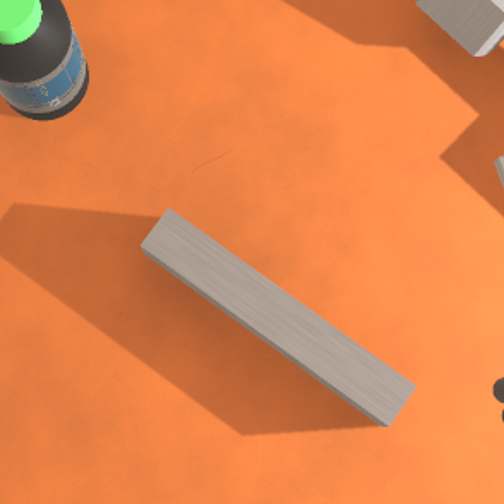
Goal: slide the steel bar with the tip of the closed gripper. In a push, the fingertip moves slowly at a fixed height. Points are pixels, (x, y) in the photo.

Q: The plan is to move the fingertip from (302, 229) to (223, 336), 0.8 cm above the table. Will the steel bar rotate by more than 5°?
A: Yes
